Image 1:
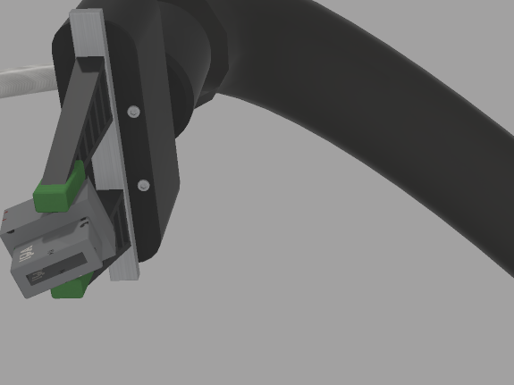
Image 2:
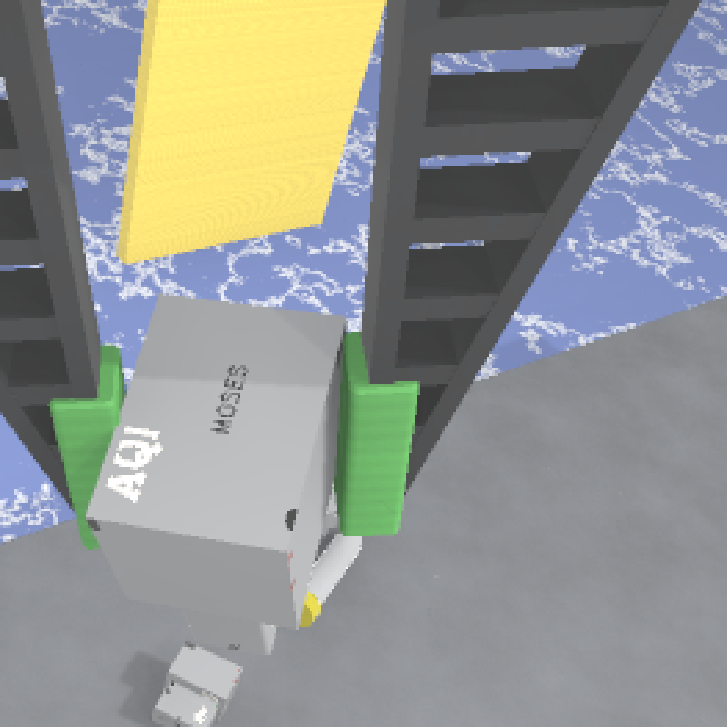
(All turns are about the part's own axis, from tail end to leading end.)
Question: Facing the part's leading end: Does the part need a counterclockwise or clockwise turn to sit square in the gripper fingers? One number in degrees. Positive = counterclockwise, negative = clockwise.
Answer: -16

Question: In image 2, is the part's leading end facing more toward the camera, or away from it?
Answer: away
